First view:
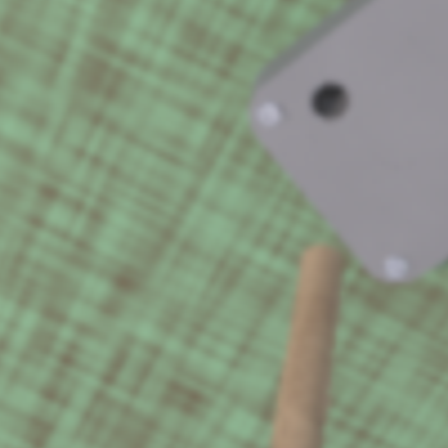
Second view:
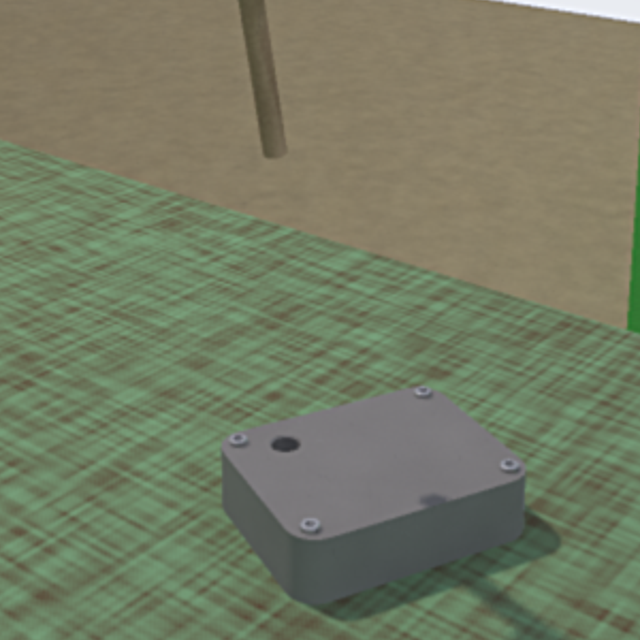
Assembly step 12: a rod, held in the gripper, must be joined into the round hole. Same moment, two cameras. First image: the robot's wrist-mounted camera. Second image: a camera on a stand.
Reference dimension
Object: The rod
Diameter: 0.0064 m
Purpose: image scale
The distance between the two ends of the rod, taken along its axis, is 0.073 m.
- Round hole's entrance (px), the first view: (330, 101)
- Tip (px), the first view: (323, 262)
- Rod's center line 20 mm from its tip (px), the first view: (311, 346)
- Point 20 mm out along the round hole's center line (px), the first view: (332, 129)
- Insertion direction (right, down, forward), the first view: [0.16, -0.42, 0.89]
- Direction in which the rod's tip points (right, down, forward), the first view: [0.23, -0.59, 0.77]
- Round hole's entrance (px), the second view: (285, 443)
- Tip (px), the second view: (275, 153)
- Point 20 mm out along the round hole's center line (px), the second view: (285, 377)
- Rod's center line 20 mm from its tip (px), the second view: (264, 84)
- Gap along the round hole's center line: 84.0 mm
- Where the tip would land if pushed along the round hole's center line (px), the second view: (276, 443)
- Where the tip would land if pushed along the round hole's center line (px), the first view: (318, 105)
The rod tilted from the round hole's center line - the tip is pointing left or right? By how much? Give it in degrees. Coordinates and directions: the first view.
6 deg right
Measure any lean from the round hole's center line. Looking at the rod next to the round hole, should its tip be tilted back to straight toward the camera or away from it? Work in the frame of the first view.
Its tip should be tilted back away from the camera.
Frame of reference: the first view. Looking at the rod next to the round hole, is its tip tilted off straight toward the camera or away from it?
Its tip is tilted off toward the camera.
